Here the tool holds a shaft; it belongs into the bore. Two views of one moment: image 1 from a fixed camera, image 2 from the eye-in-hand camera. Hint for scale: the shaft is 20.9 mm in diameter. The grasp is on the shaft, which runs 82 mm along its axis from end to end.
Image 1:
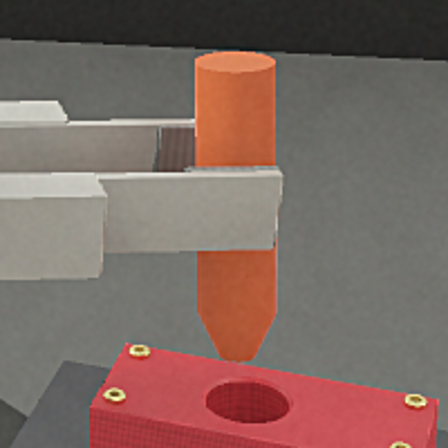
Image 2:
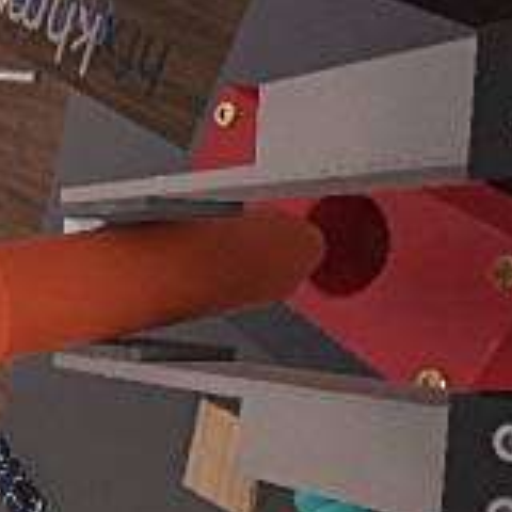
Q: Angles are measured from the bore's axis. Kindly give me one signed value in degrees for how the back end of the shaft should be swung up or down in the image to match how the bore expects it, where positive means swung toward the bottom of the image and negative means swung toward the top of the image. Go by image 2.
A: -7°
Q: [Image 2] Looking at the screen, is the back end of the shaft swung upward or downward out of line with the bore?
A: downward
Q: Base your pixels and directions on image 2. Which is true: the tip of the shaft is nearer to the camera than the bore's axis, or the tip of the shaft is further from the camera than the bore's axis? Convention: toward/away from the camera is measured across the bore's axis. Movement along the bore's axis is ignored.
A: Nearer
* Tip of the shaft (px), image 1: [237, 355]
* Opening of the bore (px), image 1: [247, 399]
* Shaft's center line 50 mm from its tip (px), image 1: [235, 178]
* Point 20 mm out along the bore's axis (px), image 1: [250, 334]
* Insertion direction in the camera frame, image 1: [0.03, 0.95, 0.31]
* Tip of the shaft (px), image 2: [305, 246]
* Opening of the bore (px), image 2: [337, 243]
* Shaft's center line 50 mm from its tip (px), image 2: [118, 280]
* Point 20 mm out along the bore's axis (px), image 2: [271, 244]
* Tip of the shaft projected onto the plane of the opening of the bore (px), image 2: [351, 245]
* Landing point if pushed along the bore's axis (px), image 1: [235, 399]
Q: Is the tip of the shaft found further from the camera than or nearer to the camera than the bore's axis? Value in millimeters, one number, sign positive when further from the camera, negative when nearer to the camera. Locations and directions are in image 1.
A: -1
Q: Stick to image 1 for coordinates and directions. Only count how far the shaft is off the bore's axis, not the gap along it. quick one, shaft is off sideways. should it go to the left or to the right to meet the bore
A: to the right
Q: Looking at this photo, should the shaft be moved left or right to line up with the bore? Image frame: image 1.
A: It should be moved right.
